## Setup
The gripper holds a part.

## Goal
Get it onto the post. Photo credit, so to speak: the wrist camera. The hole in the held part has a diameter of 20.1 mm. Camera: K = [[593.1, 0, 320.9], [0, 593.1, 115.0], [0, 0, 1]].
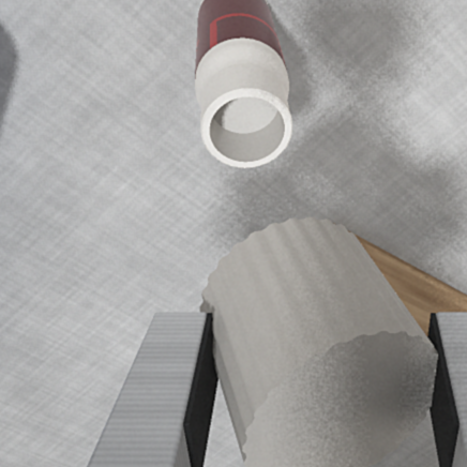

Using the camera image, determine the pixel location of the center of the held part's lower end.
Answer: (286,289)
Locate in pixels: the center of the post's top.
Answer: (247,130)
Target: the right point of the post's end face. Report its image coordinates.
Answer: (292,124)
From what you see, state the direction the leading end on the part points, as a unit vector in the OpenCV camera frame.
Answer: [-0.38, -0.44, 0.82]
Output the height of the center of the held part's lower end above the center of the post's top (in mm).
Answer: 43.1
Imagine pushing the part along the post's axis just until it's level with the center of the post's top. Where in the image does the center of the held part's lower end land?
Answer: (262,133)
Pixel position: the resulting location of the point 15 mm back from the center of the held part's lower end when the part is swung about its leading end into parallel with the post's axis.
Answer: (301,383)
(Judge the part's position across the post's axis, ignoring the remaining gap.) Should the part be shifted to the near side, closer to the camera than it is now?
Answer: Yes
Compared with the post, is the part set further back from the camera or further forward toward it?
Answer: Further back
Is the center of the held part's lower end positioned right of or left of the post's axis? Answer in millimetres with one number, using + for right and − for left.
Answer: 2.8
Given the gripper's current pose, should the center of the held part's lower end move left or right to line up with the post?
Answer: left
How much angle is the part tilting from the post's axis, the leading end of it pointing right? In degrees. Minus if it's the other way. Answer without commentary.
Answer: -13
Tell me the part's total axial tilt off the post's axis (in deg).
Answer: 13
